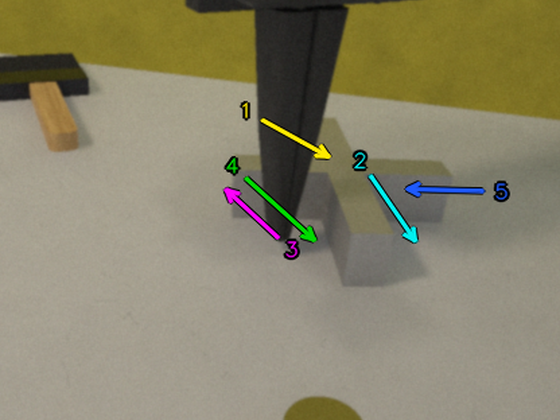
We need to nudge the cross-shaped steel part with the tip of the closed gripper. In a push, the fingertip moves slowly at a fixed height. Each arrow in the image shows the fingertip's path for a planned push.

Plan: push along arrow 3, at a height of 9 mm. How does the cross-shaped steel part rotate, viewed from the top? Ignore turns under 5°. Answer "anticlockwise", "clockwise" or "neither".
clockwise
